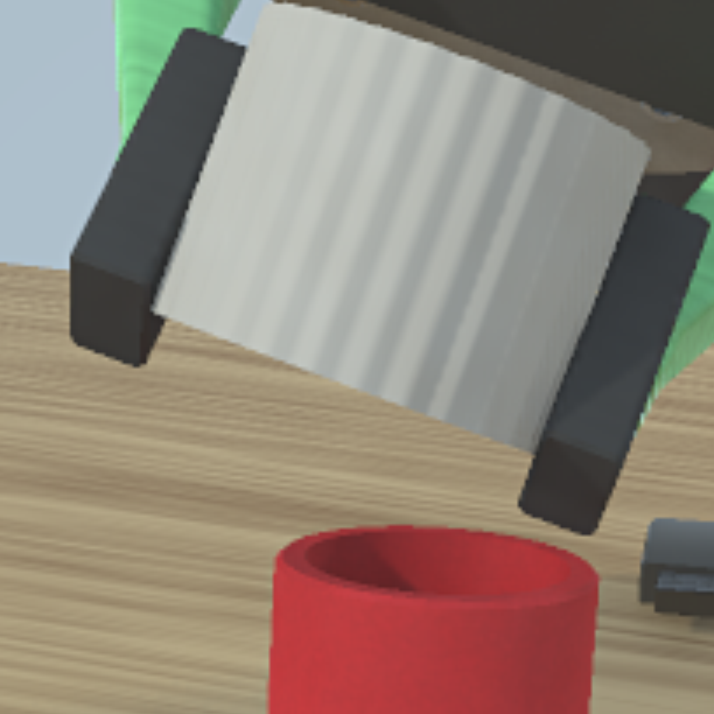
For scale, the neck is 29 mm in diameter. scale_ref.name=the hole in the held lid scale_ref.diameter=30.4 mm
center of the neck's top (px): (437, 561)
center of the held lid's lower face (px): (344, 383)
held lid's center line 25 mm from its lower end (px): (444, 114)
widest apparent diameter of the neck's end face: 312 px
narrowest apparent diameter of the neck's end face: 73 px
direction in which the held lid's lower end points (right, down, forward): [-0.35, 0.94, 0.05]
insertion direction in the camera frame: [-0.06, 0.97, 0.22]
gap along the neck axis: 15.5 mm
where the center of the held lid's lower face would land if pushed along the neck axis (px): (335, 555)
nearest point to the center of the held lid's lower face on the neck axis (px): (448, 389)

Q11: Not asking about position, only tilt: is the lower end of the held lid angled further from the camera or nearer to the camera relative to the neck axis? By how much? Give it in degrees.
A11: nearer, 10°

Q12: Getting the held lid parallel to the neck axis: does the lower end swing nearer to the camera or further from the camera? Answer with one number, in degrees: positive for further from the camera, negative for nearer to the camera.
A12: 10
